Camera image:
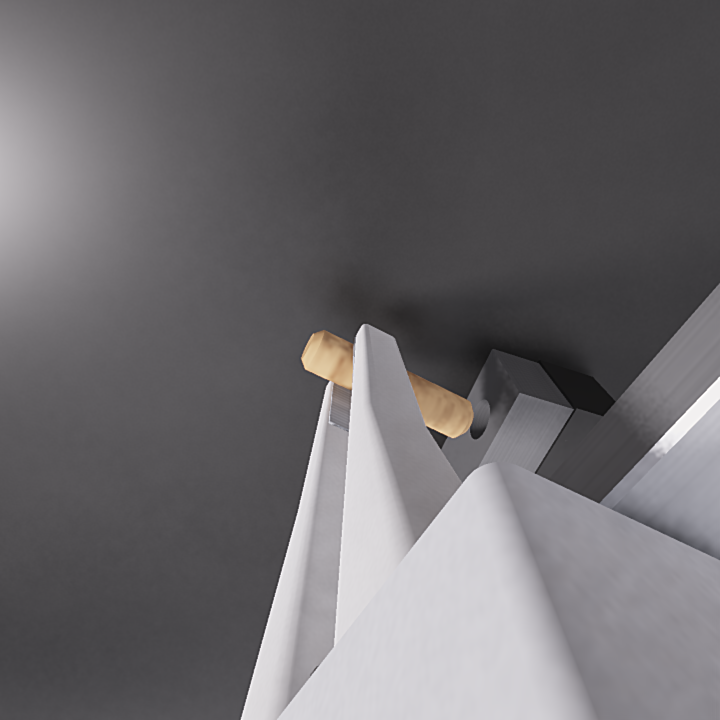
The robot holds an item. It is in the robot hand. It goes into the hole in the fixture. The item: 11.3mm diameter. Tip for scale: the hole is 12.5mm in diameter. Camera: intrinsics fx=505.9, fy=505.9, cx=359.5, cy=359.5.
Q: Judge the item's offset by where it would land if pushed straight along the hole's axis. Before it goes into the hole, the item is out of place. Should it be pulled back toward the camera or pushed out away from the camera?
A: Pushed out
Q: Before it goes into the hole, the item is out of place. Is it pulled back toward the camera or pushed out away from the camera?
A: Pulled back
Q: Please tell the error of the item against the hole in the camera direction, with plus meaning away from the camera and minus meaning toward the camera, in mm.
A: -12.1 mm
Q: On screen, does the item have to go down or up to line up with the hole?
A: Up
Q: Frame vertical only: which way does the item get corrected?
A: Toward the top
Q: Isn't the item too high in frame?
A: No
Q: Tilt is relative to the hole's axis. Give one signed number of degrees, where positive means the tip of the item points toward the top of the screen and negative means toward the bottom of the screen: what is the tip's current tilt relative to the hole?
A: -8.9
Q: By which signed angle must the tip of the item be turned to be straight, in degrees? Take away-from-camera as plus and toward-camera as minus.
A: -2.8°
